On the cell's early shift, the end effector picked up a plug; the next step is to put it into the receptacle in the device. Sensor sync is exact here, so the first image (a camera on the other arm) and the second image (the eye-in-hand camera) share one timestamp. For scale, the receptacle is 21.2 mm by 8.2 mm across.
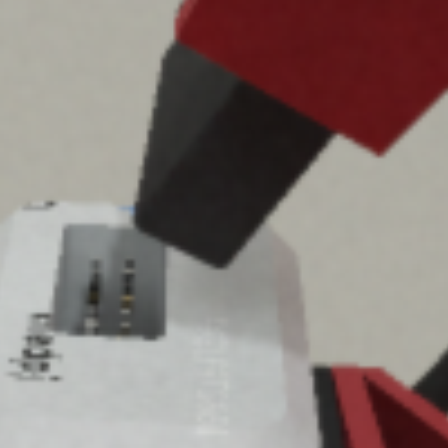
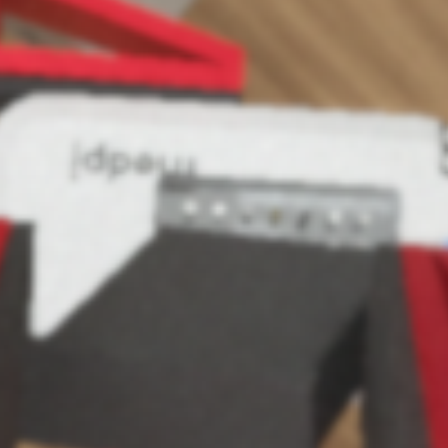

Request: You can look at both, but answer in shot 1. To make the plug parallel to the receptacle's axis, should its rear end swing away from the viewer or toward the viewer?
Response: Away

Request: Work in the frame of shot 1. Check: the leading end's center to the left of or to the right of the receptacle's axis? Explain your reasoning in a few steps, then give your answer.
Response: Leading end at [191, 159], receptacle at [111, 277]
Gap along the axis ≈ 9.5 mm
Pushed straight in, it lands at [183, 281]
Its miss has a component of 71.9 px to the right
Scale that way ≈ 13.58 px/mm
Offset = 71.9 / 13.58 = 5.3 mm
=> Right

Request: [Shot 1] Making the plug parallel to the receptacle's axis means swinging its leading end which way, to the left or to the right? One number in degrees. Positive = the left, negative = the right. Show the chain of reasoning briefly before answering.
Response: Leading end at [191, 159]
10 mm back along its center line: [265, 62]
If it were straight, that would be at [201, 23]
The difference has a component of 65.3 px to the right
At about 14.61 px/mm, that's 65.3 / 14.61 = 4.5 mm
Its rear end leans asin(4.5 / 10) = 27° that way, so its leading end points to the left
=> -27

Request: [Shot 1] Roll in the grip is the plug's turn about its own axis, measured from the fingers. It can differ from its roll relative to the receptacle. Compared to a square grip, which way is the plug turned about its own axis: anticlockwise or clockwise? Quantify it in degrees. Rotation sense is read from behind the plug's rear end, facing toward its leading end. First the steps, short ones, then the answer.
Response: Across its leading end, its midline runs from [146, 136] to [236, 182]
Square in the fingers, that would run from [146, 134] to [236, 185]
So it's rolled about 5° anticlockwise
=> Anticlockwise, 5°
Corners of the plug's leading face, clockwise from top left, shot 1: [162, 53], [248, 97], [224, 275], [129, 228]
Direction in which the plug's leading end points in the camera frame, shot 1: [-0.42, 0.58, 0.70]
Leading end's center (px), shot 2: [278, 279]
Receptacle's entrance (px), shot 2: [276, 225]
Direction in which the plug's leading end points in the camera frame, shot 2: [0.41, -0.35, 0.84]
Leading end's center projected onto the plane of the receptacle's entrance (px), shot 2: [273, 287]

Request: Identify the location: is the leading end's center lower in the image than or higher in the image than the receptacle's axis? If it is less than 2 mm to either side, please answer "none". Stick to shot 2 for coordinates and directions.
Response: Lower

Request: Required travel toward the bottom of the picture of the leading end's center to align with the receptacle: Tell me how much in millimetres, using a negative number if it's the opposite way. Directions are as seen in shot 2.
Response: -5.3
